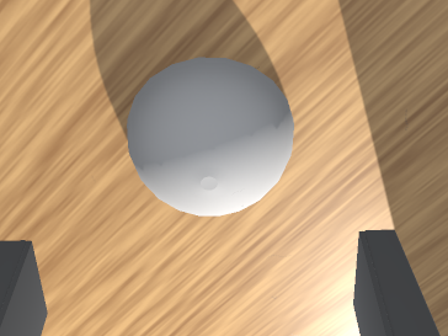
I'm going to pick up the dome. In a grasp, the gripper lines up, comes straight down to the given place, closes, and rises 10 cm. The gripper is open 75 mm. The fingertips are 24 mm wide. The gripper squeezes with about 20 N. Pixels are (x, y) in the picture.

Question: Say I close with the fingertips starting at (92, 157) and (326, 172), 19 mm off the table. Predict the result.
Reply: It slips out of the fingers as they lift.
